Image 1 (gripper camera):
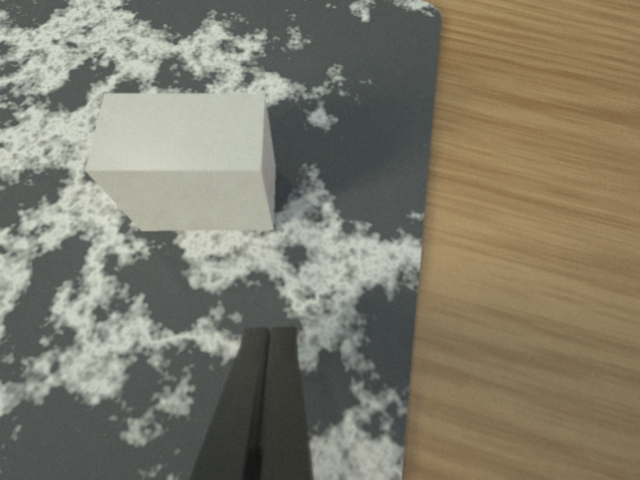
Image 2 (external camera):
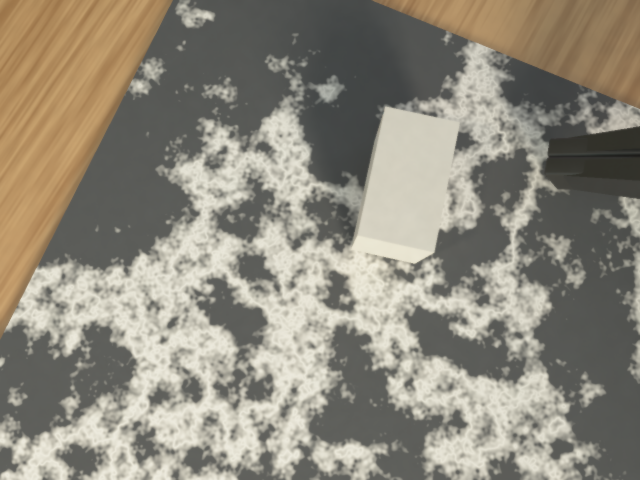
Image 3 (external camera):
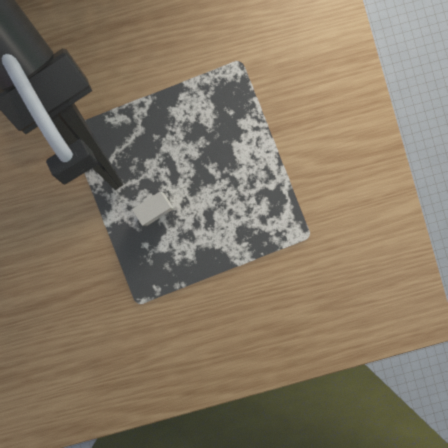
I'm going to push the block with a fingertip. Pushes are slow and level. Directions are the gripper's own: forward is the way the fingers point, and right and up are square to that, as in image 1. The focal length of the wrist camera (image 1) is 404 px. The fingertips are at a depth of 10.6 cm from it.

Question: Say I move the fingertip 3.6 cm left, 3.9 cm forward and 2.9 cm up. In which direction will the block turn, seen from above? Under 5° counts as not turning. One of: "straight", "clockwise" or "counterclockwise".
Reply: clockwise

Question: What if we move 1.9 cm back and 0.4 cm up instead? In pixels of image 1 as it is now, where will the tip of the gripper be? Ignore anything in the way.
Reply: (265, 402)

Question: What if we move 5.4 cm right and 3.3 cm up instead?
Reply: (505, 237)

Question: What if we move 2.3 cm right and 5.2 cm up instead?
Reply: (371, 159)

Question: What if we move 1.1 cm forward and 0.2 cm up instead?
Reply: (274, 317)

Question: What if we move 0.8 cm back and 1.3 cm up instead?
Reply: (266, 336)

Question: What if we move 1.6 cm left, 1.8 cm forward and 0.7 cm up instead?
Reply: (220, 288)
